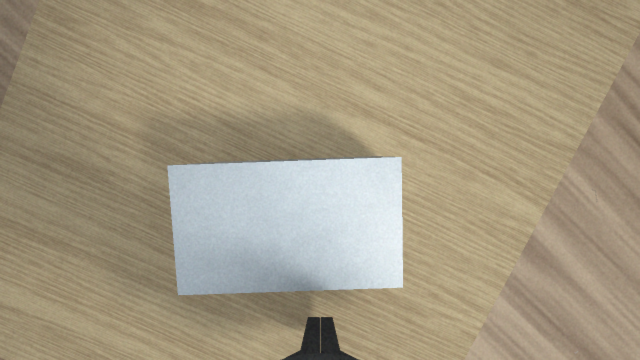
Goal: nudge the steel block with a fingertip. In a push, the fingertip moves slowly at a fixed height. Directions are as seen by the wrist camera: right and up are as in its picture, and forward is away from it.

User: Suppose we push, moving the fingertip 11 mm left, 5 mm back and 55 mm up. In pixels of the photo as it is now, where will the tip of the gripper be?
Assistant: (296, 224)

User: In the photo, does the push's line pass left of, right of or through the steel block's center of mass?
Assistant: Through it

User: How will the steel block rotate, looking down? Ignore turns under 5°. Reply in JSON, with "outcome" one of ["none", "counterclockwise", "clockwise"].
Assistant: {"outcome": "none"}

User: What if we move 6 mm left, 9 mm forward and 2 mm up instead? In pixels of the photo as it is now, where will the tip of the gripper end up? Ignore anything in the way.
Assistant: (308, 325)
